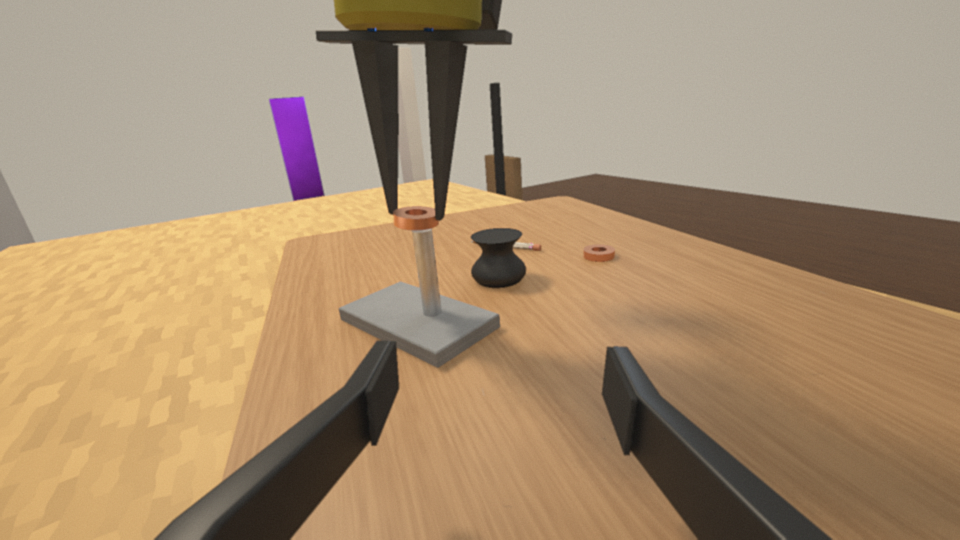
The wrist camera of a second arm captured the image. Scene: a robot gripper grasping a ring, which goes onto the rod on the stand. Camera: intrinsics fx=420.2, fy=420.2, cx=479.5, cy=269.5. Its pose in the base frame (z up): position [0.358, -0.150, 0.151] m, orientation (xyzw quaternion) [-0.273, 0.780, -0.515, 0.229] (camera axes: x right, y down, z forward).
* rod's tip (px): (421, 229)
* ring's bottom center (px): (416, 223)
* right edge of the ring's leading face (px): (438, 223)
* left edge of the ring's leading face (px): (393, 224)
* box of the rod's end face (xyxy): [411, 226, 431, 232]
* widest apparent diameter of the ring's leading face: 45 px
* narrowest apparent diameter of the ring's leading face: 14 px
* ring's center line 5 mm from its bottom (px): (416, 216)
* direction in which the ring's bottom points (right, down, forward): [-0.03, 0.91, 0.40]
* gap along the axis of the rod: 0.005 m
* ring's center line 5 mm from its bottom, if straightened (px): (415, 216)

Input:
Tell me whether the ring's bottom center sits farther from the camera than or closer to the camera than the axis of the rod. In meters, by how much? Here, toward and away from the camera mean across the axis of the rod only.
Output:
Can't tell exactly from this view: somewhere between 0.009 m closer and 0.003 m farther. I'd look again from closer, or from another side.

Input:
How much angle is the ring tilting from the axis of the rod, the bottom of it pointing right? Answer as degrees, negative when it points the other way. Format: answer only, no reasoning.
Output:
-5.6

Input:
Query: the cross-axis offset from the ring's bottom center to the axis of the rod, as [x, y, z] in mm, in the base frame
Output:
[-2.5, -1.8, 0.0]

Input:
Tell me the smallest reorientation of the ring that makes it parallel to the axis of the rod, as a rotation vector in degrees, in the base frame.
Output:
[-2, 6, 0]

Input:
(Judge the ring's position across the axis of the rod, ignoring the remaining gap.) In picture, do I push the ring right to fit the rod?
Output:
Yes

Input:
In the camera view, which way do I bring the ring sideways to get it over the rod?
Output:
To the right

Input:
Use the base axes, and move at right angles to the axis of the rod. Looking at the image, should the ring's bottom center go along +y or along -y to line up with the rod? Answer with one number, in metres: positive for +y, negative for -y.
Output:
-0.002

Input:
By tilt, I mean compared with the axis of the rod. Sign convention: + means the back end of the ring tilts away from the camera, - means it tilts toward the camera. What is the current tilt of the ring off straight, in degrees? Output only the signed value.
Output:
-3.5

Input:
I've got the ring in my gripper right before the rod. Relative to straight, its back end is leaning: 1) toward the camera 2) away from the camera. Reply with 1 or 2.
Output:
1
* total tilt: 6.6°
